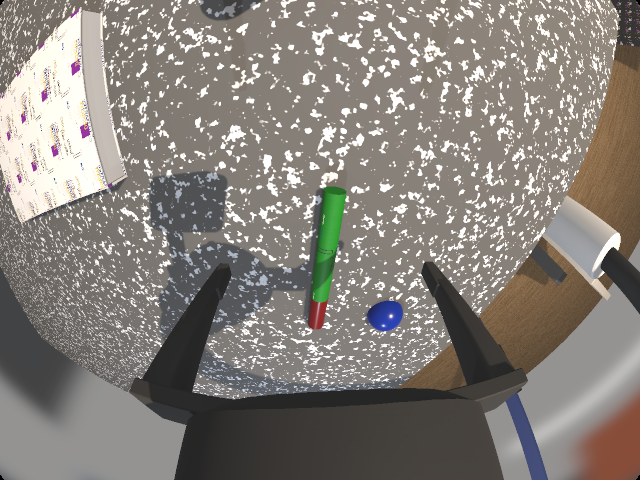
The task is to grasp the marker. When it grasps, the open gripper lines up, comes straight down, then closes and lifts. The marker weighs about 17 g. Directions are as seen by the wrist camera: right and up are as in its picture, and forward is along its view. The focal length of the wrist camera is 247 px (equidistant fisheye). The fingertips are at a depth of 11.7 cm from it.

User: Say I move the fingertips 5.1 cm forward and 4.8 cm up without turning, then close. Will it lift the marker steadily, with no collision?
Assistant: Yes

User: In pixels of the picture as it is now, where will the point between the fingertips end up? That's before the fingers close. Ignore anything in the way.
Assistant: (325, 190)

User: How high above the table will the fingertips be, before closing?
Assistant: 0.7 cm

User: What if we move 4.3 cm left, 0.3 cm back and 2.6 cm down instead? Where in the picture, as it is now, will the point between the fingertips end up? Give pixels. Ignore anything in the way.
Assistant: (241, 321)

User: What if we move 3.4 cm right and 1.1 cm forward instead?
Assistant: (390, 266)
